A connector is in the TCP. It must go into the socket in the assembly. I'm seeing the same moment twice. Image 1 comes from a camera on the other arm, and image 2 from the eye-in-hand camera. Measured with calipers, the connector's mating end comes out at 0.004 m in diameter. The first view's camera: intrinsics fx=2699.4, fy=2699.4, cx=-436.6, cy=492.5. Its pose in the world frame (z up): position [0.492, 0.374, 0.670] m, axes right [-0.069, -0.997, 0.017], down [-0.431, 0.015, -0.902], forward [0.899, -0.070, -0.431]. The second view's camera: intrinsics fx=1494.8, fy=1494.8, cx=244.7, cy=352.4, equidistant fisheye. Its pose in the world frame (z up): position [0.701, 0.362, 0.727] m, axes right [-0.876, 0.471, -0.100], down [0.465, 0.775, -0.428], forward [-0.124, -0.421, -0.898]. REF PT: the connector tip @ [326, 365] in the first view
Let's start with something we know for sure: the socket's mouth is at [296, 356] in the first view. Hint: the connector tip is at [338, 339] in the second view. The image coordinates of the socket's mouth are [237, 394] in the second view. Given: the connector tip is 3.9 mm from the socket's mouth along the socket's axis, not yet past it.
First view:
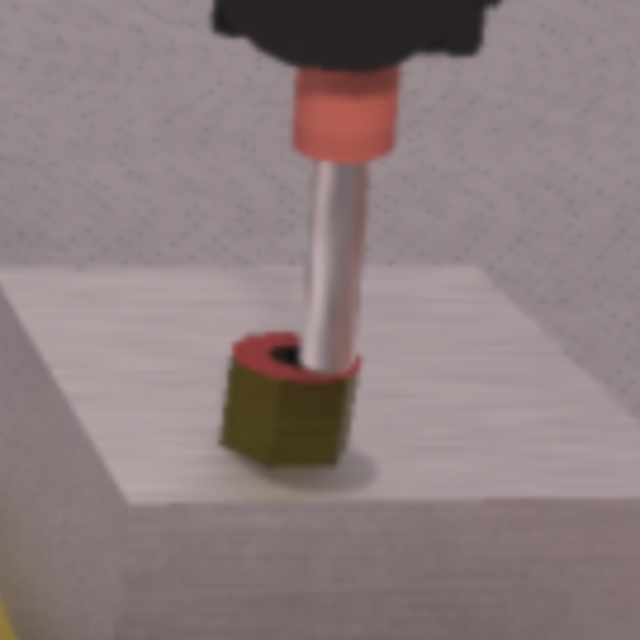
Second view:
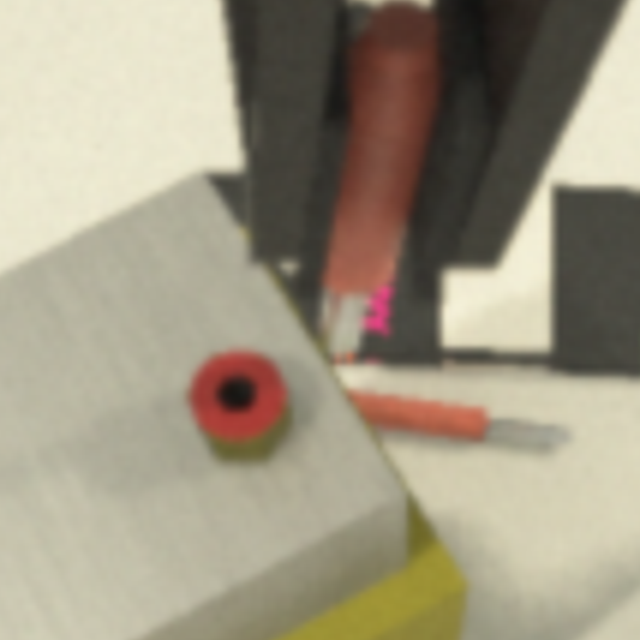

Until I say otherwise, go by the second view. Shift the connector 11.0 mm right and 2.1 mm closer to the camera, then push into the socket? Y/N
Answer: No. That move goes the wrong way. Swing the connector's back end 7° left and 4° farther from the camera, pivoting on its bottom. Move the connector 11.0 mm left and 2.1 mm closer to the camera. Then push it straight in.
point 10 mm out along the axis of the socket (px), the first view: [313, 237]
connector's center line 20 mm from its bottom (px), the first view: [344, 116]
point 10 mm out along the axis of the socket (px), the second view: [226, 352]
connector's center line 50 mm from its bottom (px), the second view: [394, 60]
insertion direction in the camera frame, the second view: [0.10, 0.43, 0.90]
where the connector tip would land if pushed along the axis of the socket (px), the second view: [339, 356]
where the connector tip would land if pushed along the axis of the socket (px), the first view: [319, 413]
